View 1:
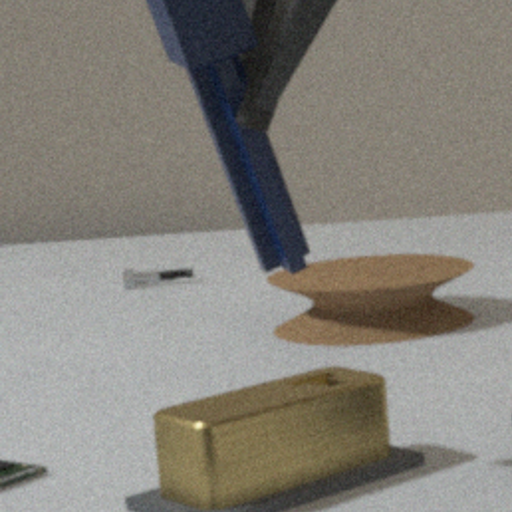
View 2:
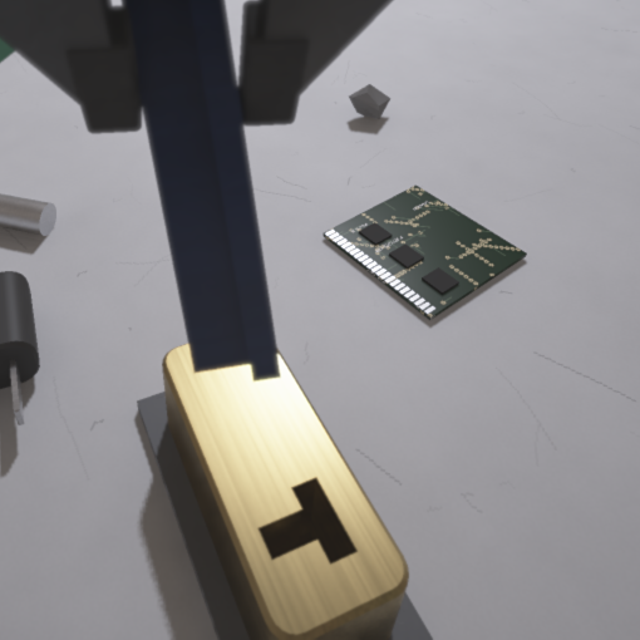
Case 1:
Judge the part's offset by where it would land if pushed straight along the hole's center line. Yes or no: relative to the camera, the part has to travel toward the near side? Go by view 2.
Yes
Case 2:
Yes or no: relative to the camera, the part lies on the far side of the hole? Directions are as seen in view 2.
Yes
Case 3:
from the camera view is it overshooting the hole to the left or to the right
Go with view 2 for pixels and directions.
to the left
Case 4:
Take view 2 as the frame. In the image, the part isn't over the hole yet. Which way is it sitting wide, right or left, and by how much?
Left, 13.1 mm
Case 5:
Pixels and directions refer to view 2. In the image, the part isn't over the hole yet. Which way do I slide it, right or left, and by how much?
Right, 13.1 mm
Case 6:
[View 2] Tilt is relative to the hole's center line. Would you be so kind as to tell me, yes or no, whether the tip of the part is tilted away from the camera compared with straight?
No
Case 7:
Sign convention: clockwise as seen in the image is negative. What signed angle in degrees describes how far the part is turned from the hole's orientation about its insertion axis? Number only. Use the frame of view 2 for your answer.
-19
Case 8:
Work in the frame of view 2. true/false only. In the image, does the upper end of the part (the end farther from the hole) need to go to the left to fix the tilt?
false
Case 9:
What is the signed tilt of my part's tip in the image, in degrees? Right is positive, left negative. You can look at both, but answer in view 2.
10°
